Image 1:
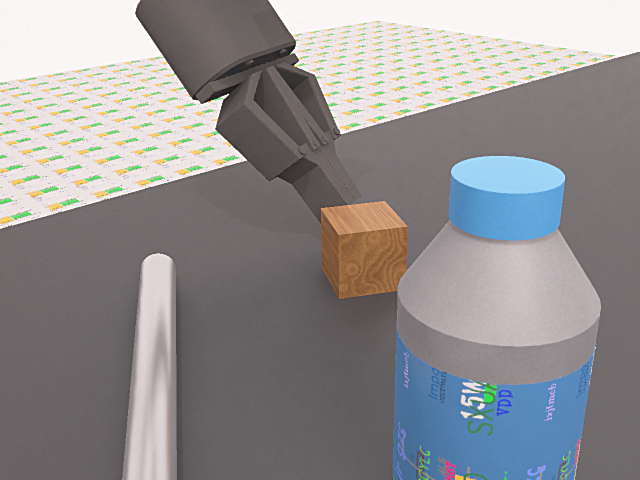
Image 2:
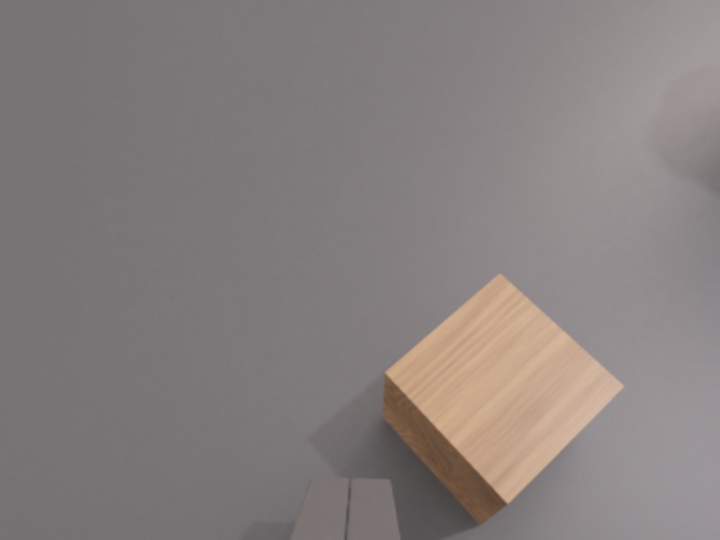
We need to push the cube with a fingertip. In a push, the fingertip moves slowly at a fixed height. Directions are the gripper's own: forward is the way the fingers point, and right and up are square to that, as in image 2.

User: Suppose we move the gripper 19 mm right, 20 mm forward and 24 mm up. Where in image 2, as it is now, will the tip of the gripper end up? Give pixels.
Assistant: (436, 388)

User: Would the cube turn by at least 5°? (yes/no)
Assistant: yes
